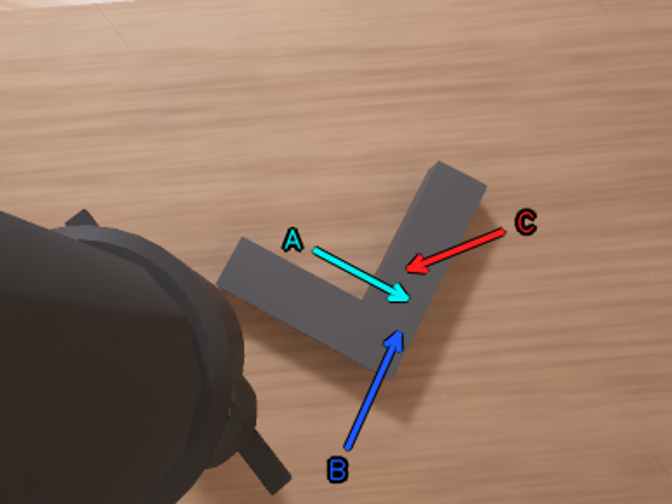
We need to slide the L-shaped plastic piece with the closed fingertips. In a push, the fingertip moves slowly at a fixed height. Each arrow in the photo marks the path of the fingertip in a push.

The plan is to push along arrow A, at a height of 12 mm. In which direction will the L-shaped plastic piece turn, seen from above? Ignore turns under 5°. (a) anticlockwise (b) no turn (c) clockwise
b
